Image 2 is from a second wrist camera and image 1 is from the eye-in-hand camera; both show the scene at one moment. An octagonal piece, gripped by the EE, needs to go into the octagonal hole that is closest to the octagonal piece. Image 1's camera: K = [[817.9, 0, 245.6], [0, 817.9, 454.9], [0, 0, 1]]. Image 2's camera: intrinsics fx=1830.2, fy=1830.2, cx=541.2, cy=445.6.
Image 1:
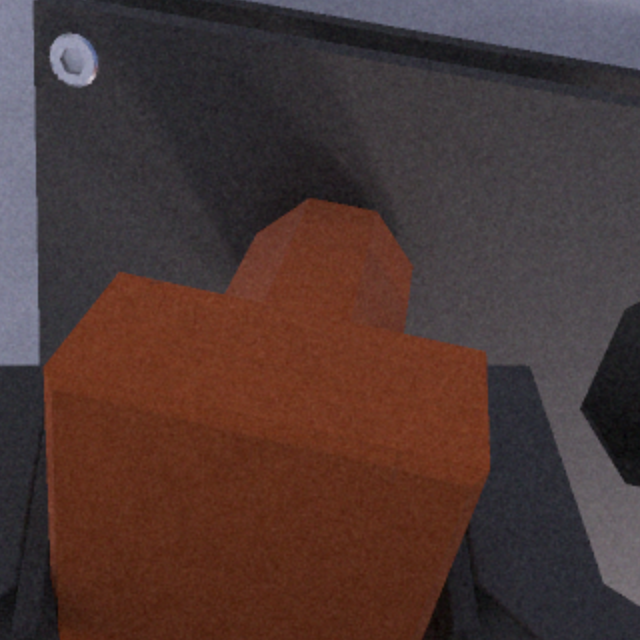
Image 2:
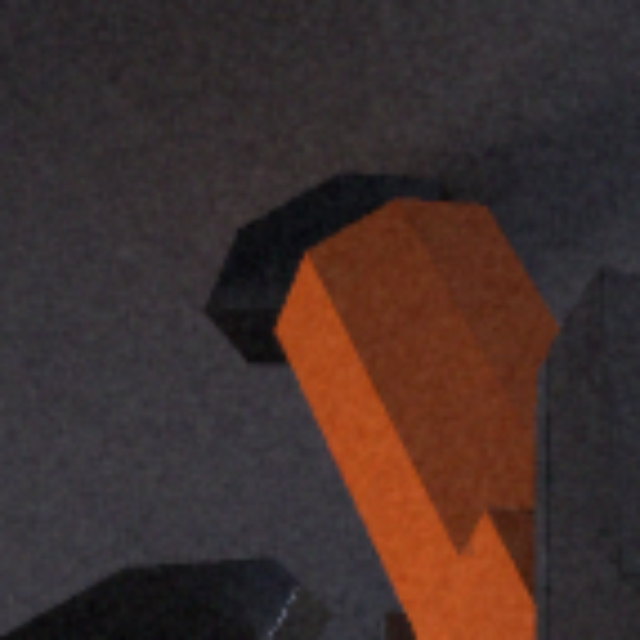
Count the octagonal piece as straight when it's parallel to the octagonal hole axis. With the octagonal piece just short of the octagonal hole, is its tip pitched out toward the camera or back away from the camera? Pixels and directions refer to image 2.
Back away from the camera
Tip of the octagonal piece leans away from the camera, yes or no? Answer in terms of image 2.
Yes
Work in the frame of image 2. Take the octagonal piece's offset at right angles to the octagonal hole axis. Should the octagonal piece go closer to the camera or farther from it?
Closer
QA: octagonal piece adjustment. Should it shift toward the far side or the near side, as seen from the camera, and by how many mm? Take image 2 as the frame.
Near side, 3.9 mm
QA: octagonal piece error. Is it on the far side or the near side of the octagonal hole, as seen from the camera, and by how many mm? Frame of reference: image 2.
Far side, 3.9 mm
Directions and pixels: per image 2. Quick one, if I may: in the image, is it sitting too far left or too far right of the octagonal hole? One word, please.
right
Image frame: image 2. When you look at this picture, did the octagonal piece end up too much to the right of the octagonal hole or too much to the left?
right
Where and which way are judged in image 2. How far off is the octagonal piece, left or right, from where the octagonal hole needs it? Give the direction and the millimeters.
3.6 mm right
